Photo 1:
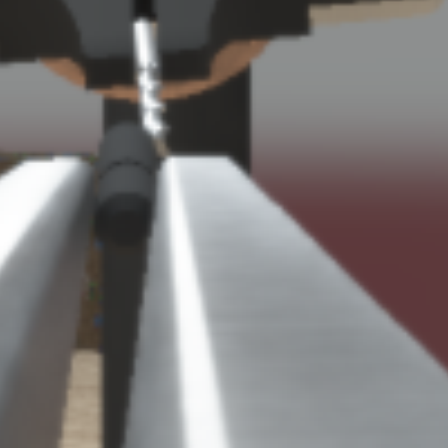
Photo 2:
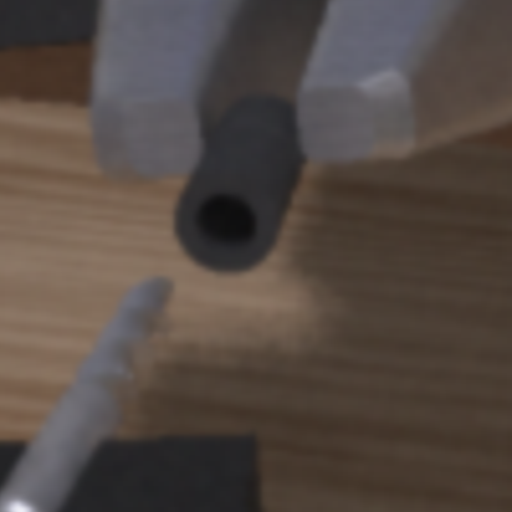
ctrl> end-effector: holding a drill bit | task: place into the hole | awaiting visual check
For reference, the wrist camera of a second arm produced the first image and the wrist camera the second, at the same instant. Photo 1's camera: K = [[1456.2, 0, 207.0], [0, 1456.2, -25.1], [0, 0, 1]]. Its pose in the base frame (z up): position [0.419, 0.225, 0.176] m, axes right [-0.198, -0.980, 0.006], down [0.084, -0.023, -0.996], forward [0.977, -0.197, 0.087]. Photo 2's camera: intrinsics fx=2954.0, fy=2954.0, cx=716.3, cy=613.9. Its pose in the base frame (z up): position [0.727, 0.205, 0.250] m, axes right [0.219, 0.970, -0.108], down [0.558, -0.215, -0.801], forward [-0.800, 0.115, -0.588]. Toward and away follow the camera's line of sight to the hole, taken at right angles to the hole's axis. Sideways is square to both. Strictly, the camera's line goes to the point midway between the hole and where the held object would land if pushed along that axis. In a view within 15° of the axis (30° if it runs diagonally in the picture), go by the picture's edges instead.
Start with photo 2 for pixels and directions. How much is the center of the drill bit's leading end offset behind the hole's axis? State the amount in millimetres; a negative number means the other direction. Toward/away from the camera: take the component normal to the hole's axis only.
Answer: 3.6
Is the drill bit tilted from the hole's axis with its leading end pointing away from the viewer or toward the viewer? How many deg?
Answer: Away, 4°
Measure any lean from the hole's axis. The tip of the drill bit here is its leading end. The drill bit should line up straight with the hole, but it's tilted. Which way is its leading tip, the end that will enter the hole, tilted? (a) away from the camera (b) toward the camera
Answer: a
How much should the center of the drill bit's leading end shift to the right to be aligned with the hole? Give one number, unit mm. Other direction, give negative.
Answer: 1.7
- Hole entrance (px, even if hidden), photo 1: [127, 150]
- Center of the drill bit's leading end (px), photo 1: [158, 146]
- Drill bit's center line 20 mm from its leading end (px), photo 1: [151, 91]
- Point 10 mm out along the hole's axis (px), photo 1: [127, 125]
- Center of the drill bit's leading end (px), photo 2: [154, 301]
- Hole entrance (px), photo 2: [226, 223]
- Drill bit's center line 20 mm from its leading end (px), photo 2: [107, 383]
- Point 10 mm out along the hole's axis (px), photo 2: [206, 266]
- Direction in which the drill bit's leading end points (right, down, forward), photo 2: [-0.07, -0.30, 0.95]
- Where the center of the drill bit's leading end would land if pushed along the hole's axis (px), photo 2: [173, 263]
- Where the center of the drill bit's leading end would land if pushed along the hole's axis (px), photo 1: [160, 168]
